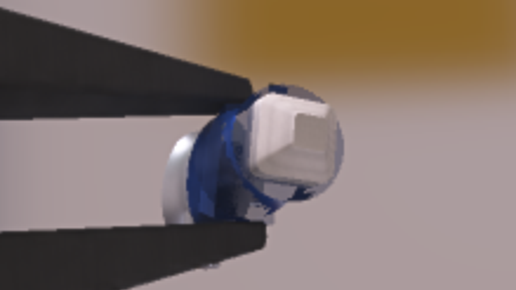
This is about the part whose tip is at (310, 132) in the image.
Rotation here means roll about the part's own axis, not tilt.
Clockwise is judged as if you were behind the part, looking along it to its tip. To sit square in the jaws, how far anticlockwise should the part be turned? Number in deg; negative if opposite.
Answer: -10.4
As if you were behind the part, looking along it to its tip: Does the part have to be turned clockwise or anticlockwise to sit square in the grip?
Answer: Clockwise
